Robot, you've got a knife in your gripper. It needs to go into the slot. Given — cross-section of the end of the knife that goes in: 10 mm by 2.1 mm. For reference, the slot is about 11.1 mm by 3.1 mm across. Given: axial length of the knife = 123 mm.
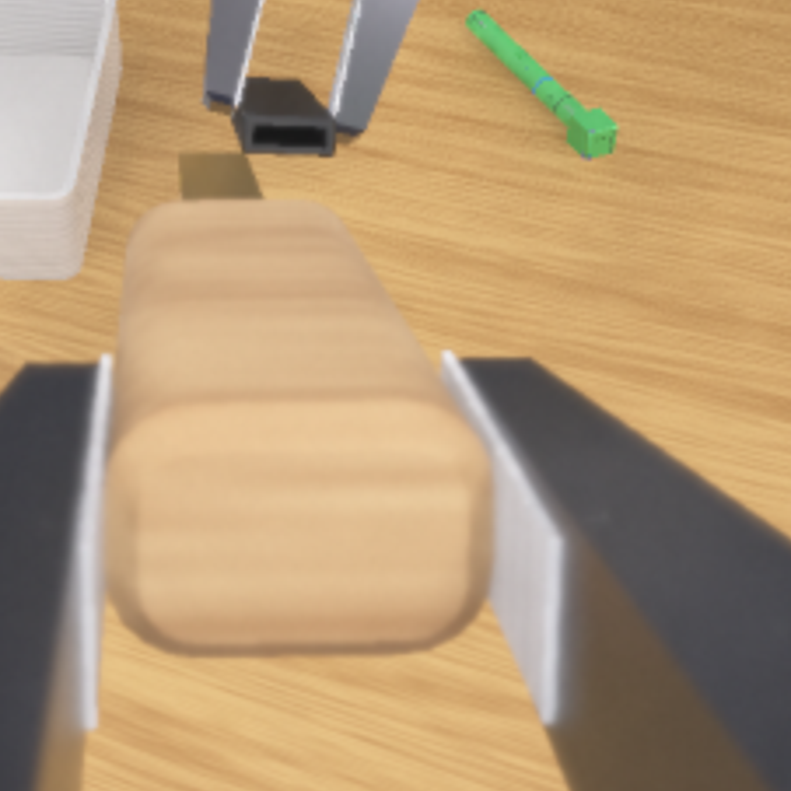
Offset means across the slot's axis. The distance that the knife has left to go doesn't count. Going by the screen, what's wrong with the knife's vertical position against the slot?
It's low
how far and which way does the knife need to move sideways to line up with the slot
12 mm right
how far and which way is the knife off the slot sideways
12 mm left
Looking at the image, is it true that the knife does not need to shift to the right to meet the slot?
No
